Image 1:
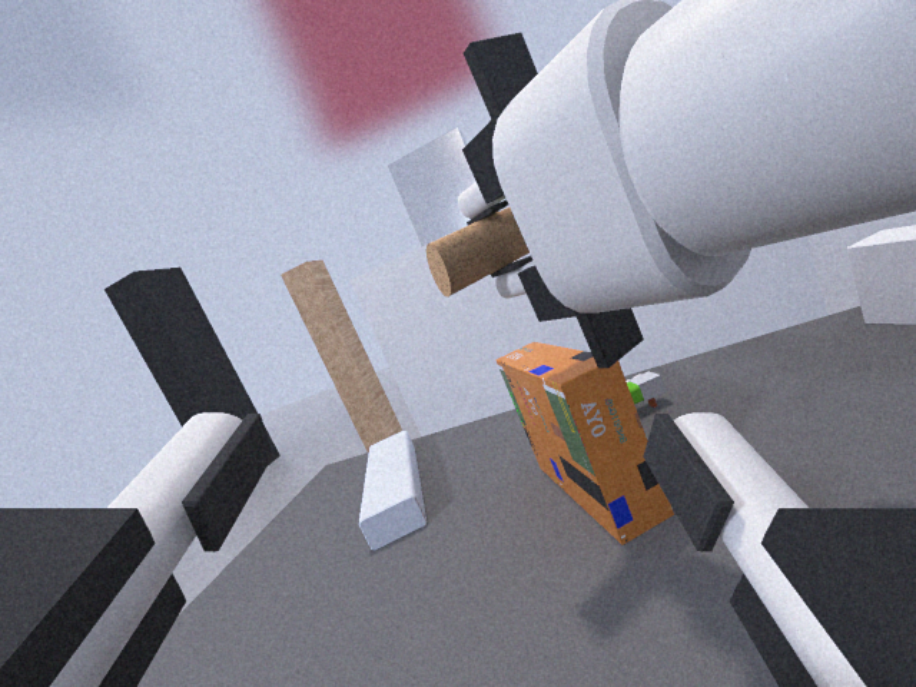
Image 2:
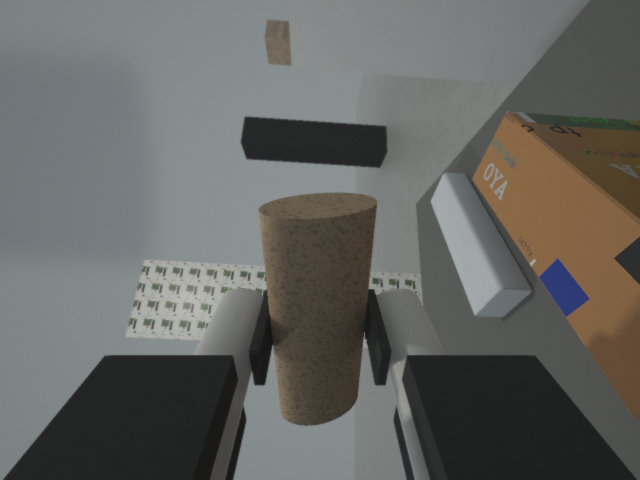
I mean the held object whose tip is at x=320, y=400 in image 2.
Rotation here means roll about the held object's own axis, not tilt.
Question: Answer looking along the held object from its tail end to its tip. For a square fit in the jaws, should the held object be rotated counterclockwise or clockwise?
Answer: Clockwise
